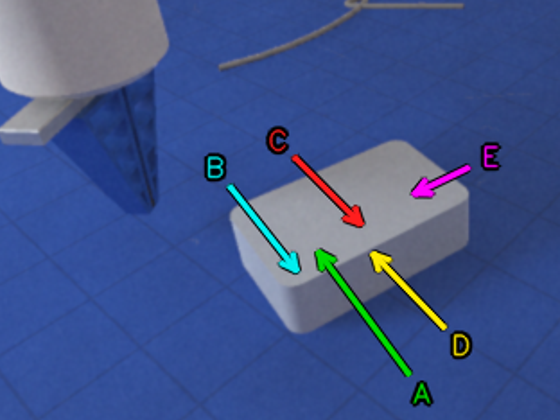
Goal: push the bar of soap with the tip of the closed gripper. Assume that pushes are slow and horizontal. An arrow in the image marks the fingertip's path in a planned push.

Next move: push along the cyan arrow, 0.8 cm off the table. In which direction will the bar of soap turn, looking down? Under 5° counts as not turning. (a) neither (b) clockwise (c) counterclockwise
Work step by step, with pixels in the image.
The push goes from (230, 186) to (296, 270).
In the image, it goes mostly down.
The center of mass is at (353, 226). Projected to the push's height, it's at (355, 235).
The push's line passes left of the center of mass.
Pushing down, left of the center of mass, turns it counterclockwise.
Answer: c
